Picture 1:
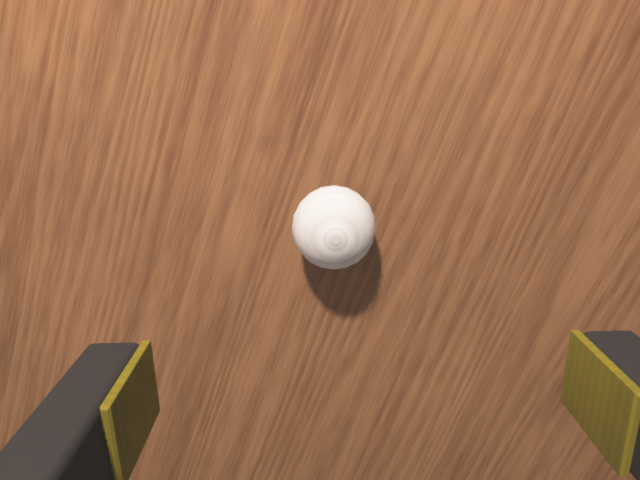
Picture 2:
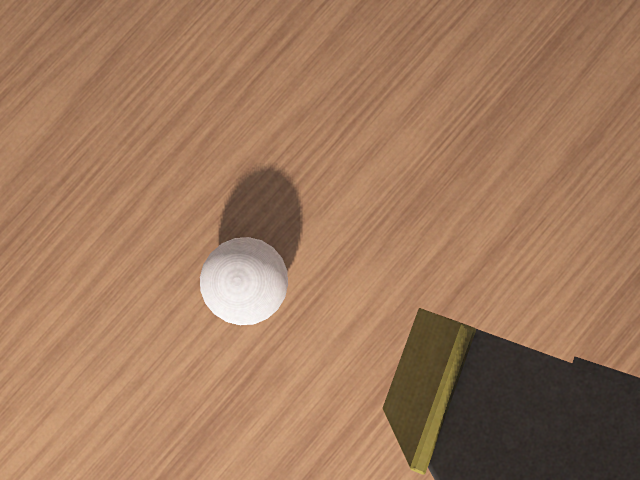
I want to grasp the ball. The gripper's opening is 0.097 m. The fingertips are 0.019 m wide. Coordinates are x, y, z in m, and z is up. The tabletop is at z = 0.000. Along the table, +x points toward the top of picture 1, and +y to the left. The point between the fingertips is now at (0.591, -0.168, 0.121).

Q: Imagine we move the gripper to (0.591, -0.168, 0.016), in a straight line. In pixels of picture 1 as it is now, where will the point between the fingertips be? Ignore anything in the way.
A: (338, 237)

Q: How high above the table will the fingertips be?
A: 0.016 m

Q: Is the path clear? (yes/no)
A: yes

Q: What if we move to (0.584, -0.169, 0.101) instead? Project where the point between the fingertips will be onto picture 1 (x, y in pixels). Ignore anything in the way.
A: (357, 350)

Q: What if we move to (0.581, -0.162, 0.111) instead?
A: (333, 380)

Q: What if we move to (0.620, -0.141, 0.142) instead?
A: (223, 291)

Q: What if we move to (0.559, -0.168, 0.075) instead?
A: (346, 377)

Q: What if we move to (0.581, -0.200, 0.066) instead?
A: (435, 307)

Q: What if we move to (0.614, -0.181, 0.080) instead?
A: (393, 228)

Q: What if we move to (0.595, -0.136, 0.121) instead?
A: (221, 357)

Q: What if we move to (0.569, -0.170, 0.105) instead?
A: (361, 406)
